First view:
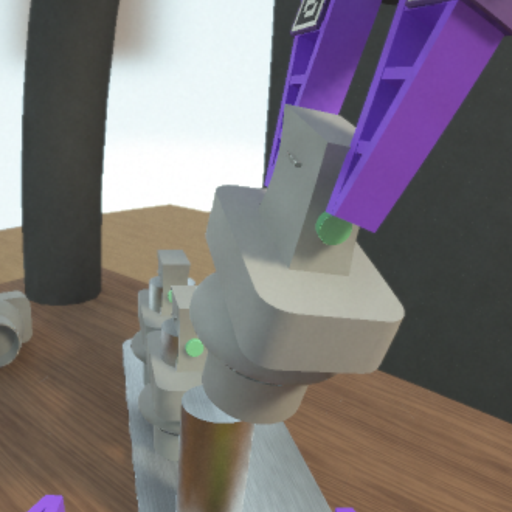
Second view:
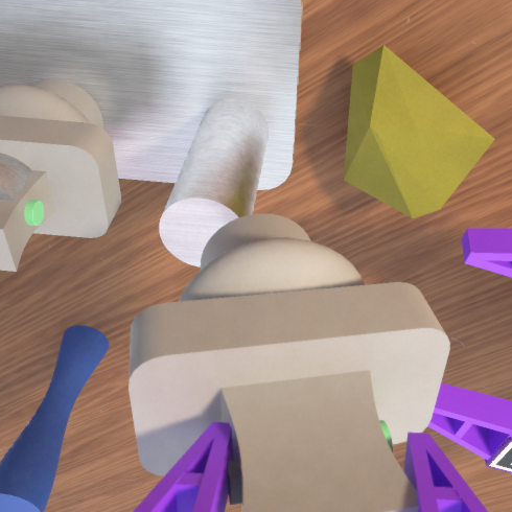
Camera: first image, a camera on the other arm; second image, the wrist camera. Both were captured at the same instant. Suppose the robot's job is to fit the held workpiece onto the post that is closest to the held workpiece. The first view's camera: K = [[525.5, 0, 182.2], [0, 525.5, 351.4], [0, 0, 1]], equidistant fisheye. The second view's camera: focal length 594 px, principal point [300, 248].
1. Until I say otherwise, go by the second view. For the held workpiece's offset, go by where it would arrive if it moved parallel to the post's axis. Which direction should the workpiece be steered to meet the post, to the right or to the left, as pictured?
It should be steered to the left.

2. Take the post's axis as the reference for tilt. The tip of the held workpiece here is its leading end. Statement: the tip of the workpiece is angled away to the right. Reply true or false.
false

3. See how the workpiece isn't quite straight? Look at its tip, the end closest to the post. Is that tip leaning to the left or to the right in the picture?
Left

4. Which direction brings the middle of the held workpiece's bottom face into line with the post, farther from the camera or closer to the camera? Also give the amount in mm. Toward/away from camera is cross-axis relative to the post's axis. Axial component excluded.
7.8 mm farther

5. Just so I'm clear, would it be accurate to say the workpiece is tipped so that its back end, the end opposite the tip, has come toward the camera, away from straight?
Yes

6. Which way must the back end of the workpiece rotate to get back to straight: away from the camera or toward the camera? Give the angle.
Away from the camera, 8°
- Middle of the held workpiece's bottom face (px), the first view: [251, 386]
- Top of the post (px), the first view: [219, 402]
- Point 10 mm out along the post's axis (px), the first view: [221, 374]
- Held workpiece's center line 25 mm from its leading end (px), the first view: [276, 314]
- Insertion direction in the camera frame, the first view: [-0.05, 0.90, 0.43]
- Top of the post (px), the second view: [202, 234]
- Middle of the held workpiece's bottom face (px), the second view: [257, 261]
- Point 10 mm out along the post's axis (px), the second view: [195, 257]
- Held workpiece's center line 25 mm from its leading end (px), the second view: [275, 329]
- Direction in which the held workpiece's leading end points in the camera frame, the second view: [-0.21, -0.56, 0.80]
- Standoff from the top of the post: 14.8 mm
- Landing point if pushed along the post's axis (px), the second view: [264, 226]
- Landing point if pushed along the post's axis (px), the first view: [246, 431]
